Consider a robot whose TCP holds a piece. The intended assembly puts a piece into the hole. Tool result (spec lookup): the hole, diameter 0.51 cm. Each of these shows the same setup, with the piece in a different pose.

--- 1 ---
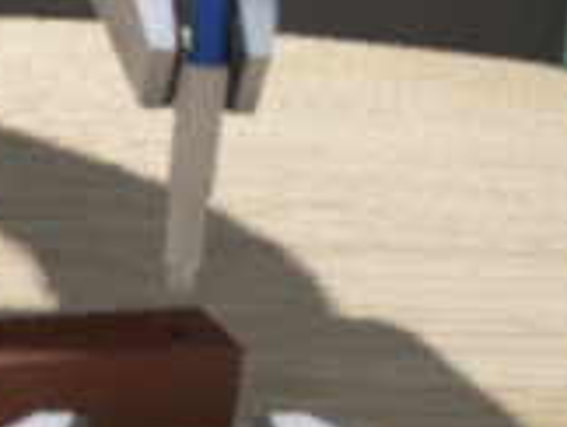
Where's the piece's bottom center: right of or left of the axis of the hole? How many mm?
0.0 mm
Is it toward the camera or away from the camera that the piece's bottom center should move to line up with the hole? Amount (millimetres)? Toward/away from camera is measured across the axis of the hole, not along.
0.0 mm
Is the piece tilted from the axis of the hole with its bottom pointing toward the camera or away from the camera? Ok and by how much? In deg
0.0°
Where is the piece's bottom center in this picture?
(179, 285)
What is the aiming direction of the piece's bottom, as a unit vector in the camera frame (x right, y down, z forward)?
[-0.10, 0.92, 0.39]

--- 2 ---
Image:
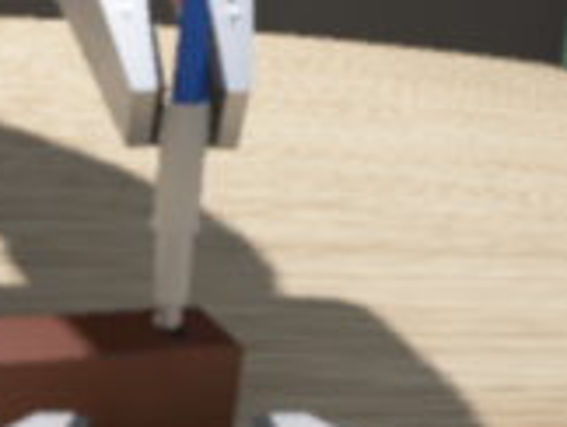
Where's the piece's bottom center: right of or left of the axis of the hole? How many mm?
Left, 1.6 mm
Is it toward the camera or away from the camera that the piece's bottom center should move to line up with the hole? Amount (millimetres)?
Away, 0.3 mm
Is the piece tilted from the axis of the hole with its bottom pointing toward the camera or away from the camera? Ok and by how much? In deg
Toward, 6.8°
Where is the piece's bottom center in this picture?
(167, 323)
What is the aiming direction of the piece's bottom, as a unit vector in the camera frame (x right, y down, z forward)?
[-0.08, 0.96, 0.28]

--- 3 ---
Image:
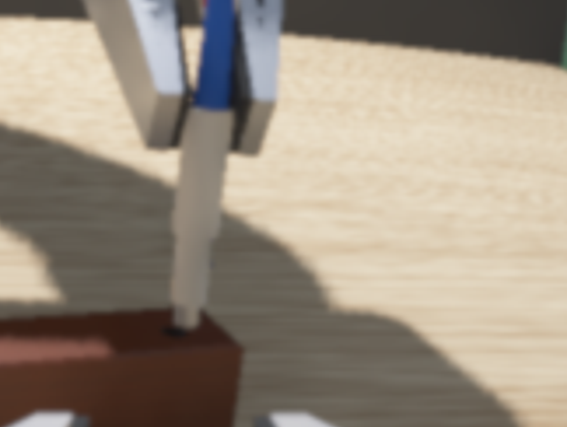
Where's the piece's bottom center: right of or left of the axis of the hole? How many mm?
Right, 1.9 mm
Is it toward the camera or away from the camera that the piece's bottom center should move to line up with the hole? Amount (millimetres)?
Toward, 0.5 mm
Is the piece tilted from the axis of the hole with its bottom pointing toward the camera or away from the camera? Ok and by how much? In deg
0.0°
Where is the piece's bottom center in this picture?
(185, 322)
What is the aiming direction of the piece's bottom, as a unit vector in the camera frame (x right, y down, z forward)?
[-0.10, 0.92, 0.39]

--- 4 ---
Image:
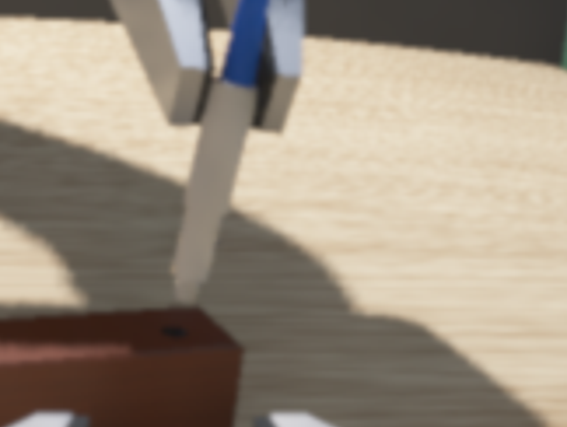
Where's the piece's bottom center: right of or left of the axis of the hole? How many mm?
Right, 1.0 mm
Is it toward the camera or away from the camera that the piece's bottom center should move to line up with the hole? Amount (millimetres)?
Toward, 0.6 mm
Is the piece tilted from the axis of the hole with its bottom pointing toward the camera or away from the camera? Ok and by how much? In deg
Toward, 2.0°
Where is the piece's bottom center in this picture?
(183, 298)
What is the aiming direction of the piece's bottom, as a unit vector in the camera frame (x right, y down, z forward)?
[-0.22, 0.91, 0.35]
